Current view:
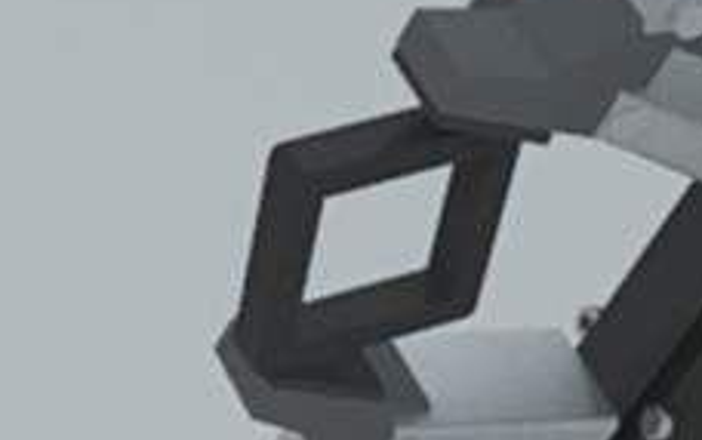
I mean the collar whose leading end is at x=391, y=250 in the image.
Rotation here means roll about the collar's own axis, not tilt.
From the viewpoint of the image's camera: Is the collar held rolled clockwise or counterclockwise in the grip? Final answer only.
Counterclockwise
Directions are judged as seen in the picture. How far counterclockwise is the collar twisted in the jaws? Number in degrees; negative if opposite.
19
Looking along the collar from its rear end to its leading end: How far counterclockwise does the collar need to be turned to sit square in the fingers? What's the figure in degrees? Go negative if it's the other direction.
19
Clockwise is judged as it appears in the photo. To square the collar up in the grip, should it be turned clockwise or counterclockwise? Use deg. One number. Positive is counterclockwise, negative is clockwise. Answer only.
-19
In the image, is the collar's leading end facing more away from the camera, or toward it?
Toward
